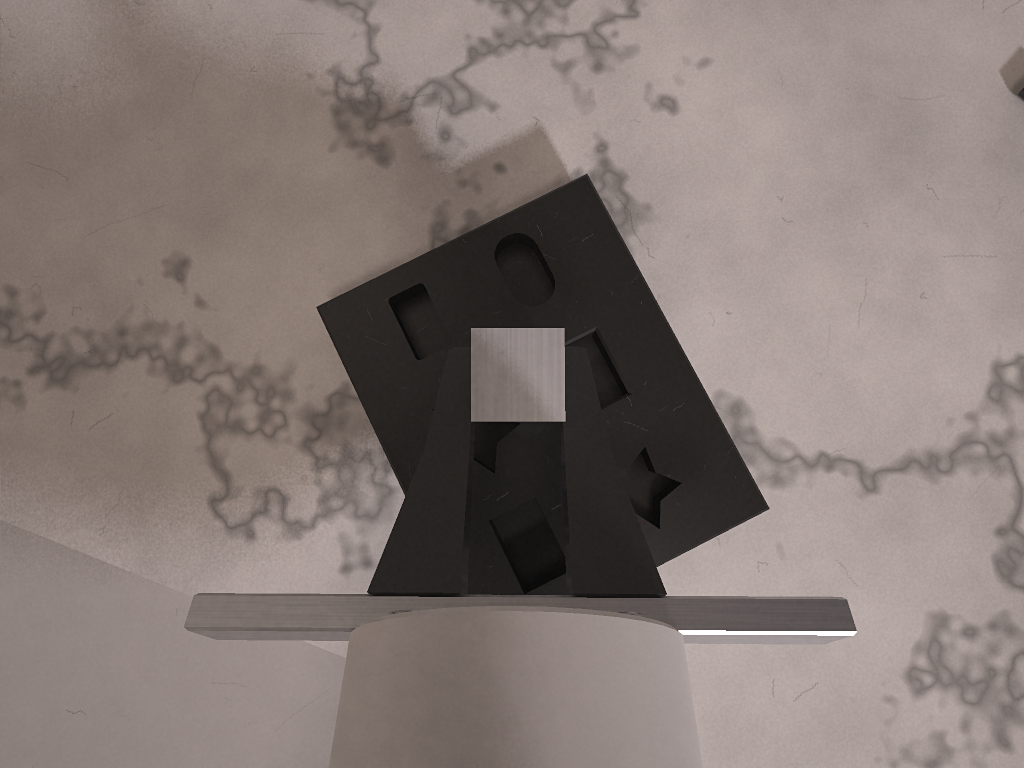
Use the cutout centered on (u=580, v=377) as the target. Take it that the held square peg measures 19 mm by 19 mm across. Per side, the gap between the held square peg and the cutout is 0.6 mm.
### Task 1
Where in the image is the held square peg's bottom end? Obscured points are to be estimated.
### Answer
(517, 386)
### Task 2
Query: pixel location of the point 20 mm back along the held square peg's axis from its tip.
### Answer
(517, 381)
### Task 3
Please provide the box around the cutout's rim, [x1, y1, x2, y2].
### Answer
[532, 329, 628, 424]
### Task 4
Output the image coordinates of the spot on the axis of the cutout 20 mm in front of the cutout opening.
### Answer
(589, 367)
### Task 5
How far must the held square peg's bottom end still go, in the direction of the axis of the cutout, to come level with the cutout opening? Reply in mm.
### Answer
Hard to tell when looking along the axis: about 0 to 10 mm. A side view would settle it.
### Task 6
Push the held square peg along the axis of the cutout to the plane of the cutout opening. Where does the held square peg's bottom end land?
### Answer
(517, 388)
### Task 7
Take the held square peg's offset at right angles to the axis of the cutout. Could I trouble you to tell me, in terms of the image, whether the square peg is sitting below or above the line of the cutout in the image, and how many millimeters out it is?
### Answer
Below, 3.2 mm
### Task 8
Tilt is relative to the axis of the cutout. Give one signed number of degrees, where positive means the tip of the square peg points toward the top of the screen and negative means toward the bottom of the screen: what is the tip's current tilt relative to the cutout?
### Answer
2
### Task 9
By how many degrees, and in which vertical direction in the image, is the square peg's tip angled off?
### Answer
2° up
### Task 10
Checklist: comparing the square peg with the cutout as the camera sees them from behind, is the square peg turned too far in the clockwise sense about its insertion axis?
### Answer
Yes
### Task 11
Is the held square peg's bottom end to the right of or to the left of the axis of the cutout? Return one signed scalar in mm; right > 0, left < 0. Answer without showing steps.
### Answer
-17.9
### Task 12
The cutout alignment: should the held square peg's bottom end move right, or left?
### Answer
Right
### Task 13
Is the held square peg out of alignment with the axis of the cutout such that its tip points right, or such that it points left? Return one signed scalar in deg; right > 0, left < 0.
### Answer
-1
